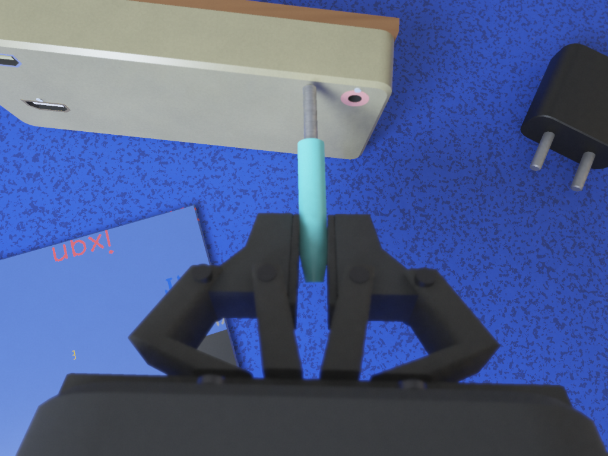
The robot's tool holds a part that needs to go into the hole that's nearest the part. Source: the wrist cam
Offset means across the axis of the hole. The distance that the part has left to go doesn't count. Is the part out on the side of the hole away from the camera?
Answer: No
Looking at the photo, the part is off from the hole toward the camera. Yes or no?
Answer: Yes
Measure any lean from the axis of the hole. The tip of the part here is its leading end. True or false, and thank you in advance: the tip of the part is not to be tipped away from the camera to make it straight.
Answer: False
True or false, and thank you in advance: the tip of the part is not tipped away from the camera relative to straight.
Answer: True
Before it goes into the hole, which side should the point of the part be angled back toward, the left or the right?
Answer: It should be angled back toward the right.
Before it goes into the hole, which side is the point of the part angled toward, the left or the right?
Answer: It's angled toward the left.
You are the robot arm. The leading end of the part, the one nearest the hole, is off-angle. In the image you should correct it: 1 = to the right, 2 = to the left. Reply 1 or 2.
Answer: 1
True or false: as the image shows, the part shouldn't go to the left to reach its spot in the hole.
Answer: True
